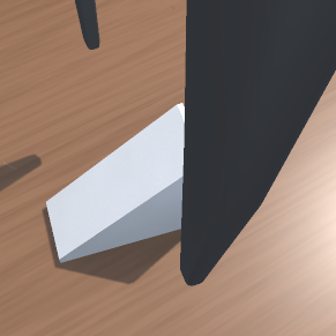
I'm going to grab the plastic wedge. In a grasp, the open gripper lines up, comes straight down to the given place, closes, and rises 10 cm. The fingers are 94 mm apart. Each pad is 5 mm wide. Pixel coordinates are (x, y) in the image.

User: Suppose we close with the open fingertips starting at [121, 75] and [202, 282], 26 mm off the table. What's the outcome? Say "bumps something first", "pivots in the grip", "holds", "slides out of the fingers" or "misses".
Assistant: holds
